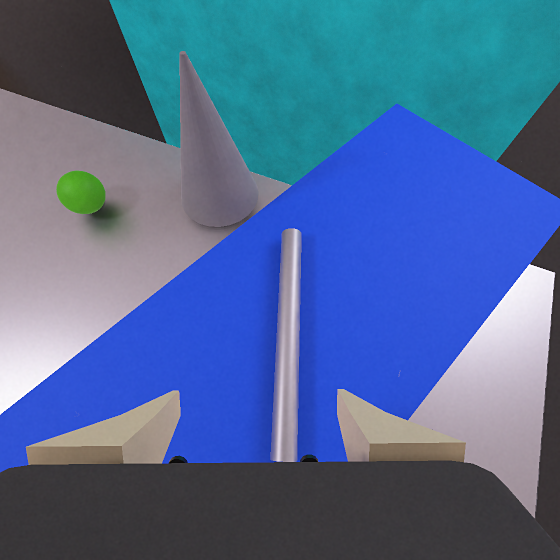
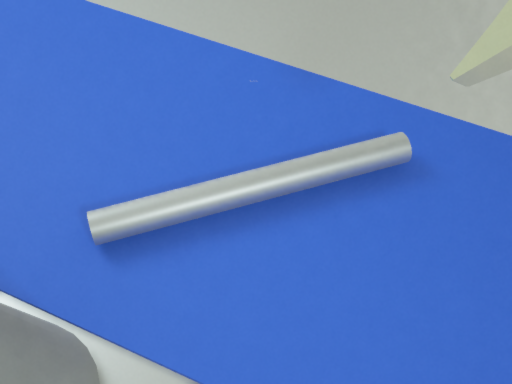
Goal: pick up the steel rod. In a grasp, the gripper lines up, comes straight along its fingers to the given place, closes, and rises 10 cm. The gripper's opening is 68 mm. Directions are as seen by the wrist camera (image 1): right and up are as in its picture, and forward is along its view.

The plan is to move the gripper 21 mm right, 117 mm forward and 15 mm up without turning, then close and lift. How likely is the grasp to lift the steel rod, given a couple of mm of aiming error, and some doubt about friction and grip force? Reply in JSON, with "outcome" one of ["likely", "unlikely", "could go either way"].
{"outcome": "likely"}

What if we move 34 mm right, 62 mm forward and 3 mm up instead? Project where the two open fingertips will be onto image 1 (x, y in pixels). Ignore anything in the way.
(264, 359) and (373, 358)

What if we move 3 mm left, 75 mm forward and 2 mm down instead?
(209, 361) and (311, 360)

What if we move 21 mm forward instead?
(193, 386) and (329, 384)

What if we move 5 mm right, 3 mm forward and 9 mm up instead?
(194, 378) and (348, 376)

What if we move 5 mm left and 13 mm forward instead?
(177, 392) and (321, 390)

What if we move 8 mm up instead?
(180, 383) and (337, 381)

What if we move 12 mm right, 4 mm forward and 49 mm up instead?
(208, 288) and (361, 286)
